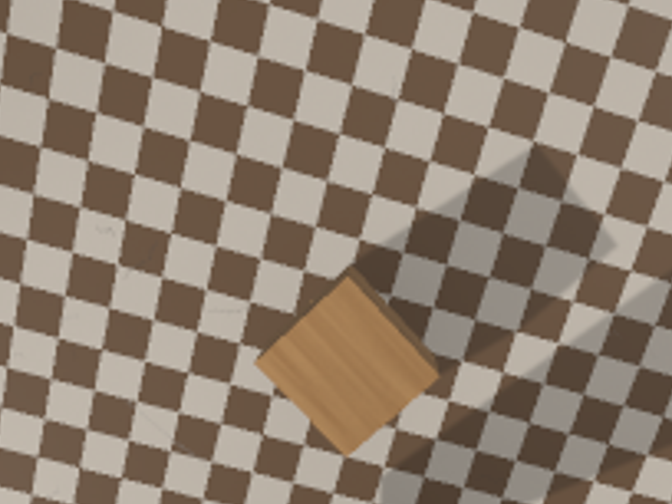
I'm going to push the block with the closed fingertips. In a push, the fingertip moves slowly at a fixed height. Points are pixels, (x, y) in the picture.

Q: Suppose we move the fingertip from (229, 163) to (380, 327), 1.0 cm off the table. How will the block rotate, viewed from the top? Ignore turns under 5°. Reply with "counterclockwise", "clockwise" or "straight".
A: clockwise
